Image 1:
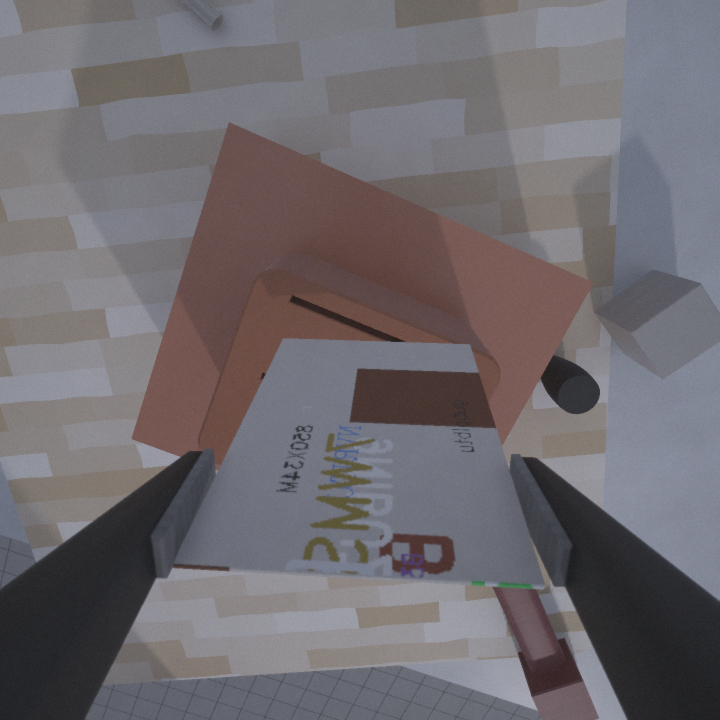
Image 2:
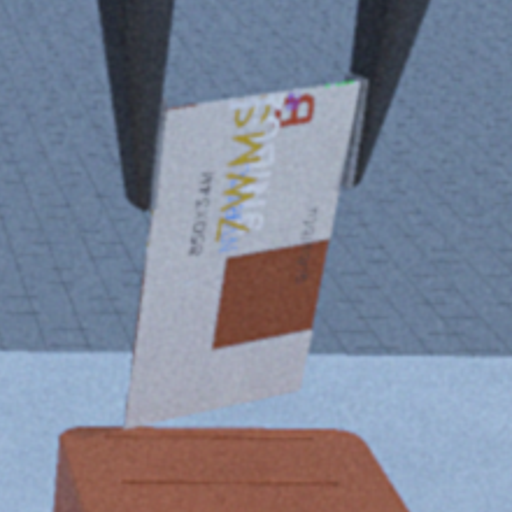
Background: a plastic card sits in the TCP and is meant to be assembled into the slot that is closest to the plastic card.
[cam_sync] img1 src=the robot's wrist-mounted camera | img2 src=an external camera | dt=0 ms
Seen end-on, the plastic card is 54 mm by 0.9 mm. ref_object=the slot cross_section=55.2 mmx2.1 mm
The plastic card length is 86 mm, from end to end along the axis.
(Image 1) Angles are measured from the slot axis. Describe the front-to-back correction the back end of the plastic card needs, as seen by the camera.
Leaning toward the camera
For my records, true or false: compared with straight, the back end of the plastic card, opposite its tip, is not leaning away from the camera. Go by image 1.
False
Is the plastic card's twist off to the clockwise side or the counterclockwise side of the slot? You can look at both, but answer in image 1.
counterclockwise
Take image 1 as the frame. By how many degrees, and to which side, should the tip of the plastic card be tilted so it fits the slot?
3° to the left
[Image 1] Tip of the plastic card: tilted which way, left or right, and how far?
3° to the right
